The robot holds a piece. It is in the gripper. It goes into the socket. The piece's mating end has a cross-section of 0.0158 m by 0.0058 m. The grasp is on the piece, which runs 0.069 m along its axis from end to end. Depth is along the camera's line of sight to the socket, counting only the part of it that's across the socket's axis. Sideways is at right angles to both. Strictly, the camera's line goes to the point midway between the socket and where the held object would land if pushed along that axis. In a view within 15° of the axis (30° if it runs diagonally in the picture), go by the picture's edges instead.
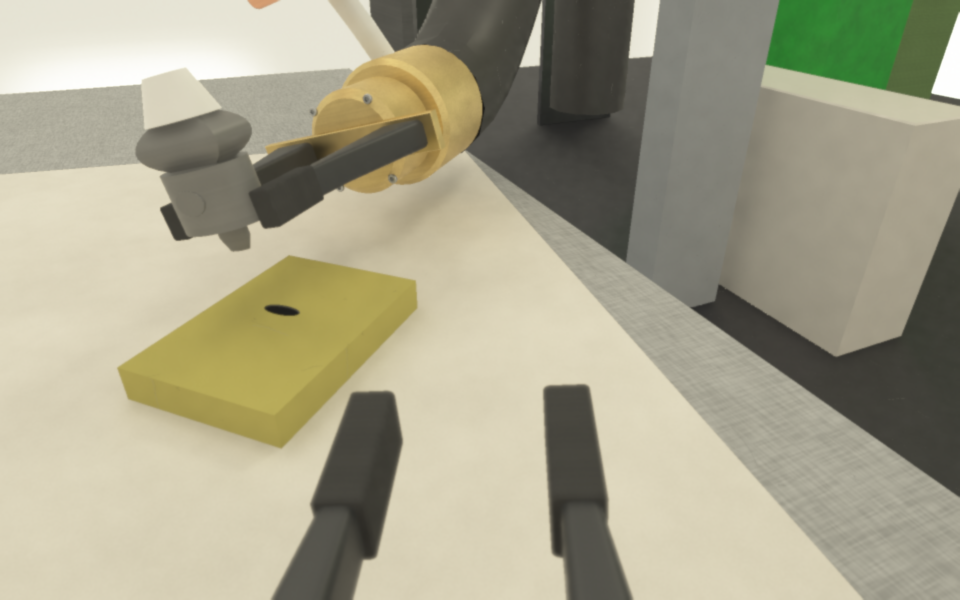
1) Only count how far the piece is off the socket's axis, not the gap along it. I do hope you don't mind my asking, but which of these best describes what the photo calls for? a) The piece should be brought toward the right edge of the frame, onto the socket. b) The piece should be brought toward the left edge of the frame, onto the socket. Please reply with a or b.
a

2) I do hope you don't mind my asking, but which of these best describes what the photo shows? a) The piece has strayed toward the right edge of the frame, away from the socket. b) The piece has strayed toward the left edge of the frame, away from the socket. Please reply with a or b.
b

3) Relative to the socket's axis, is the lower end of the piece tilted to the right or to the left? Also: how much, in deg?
11 degrees right

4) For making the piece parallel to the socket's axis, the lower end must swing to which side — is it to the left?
yes

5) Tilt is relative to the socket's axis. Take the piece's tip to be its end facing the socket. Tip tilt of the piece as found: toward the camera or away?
As found, the tip is tilted 10° toward the camera.
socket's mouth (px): (281, 310)
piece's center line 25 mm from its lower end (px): (215, 190)
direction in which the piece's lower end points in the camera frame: [0.25, 0.88, 0.40]
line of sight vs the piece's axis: 77 degrees

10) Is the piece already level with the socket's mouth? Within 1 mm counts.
no
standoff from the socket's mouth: 3.1 cm
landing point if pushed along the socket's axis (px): (254, 314)
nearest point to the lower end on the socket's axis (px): (270, 245)
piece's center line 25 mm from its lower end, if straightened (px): (228, 190)
